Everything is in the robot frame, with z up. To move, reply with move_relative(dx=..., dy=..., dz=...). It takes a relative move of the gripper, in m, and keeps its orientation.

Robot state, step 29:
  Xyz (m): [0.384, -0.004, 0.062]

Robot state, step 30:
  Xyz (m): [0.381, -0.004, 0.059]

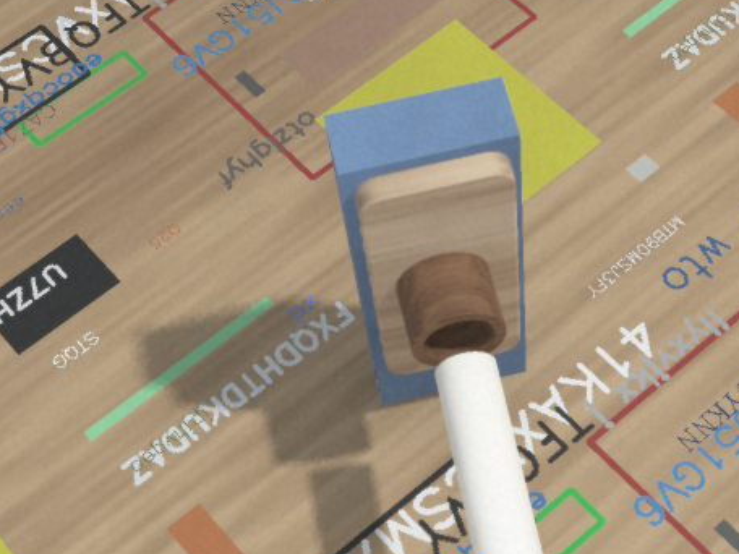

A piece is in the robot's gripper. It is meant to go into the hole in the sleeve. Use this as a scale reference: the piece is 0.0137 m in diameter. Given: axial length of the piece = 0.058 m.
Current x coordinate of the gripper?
0.381 m
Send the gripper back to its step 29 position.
move_relative(dx=0.003, dy=0.000, dz=0.003)
